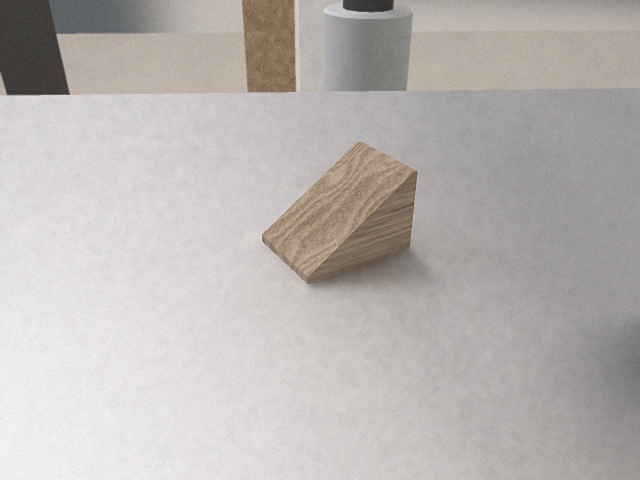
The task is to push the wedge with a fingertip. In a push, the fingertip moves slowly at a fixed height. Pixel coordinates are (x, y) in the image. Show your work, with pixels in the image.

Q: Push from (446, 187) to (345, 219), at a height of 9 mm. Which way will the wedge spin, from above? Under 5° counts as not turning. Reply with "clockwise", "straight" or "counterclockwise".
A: Center of mass: (349, 214)
The line of the push goes through the center of mass.
That leaves almost no lever to turn it.
Answer: straight
